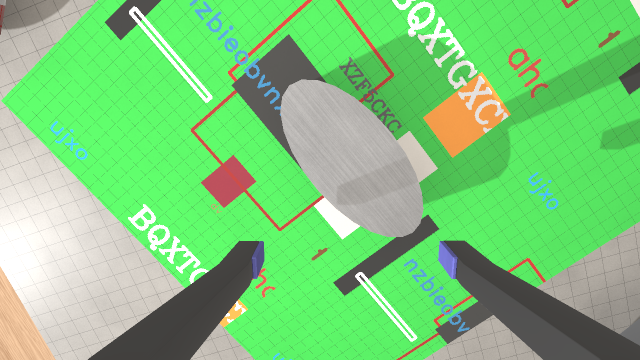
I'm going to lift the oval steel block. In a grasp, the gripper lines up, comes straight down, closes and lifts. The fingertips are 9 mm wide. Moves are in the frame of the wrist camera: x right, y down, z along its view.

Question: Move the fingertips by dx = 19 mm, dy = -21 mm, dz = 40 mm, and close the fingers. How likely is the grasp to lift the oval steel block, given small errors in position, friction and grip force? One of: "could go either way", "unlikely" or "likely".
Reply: unlikely
